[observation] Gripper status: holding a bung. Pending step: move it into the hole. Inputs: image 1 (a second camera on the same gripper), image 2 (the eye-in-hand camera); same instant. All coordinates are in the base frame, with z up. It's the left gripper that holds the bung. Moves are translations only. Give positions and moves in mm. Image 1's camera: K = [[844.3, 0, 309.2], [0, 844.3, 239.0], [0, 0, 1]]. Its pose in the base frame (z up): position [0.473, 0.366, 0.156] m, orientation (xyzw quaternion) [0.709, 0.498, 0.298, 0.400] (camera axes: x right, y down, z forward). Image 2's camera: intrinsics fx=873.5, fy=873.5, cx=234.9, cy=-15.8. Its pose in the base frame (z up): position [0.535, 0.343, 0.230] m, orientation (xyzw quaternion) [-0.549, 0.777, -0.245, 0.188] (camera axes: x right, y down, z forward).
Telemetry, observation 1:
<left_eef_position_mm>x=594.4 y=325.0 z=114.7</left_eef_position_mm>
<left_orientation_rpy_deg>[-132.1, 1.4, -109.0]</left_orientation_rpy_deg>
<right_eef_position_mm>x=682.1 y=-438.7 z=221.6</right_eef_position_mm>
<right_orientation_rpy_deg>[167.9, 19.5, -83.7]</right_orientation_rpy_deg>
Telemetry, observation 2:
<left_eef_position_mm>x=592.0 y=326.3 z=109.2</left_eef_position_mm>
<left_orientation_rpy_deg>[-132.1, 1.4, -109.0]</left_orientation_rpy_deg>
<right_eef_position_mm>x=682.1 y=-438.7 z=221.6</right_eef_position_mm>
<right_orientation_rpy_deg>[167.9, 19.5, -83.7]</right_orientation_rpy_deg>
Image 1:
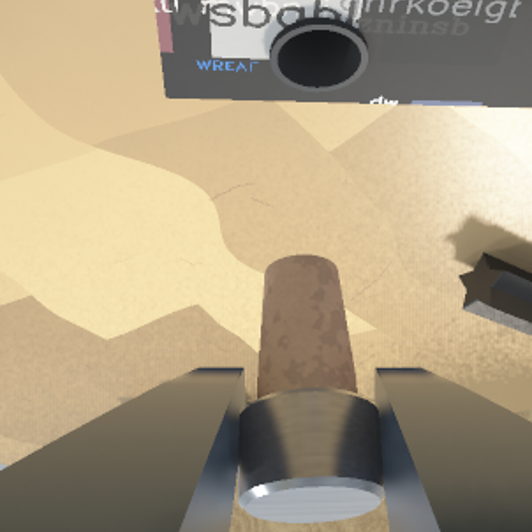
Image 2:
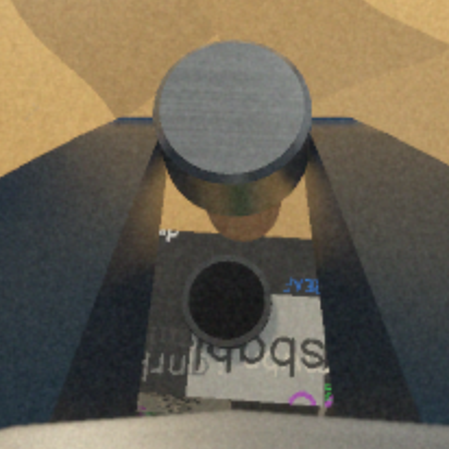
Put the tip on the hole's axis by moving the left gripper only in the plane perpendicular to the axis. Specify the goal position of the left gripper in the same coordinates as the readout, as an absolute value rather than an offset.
x=591.0 y=331.1 z=109.2
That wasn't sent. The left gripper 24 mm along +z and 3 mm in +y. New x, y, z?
x=592.0 y=329.3 z=133.2
